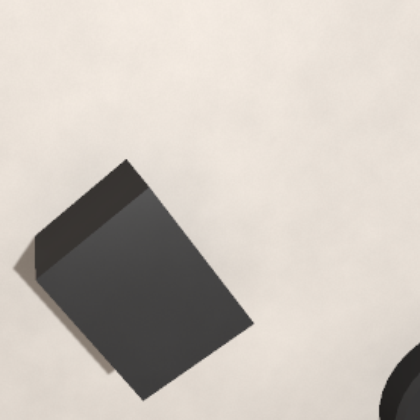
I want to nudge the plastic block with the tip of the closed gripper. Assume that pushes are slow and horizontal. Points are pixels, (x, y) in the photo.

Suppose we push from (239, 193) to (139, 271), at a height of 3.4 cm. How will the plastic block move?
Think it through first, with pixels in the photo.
In the photo, it goes mostly left.
The center of mass is at (134, 275).
The push's line passes through the center of mass.
Pushing left, through the center of mass, slides it with almost no turn.
Answer: It slides along with almost no turn.
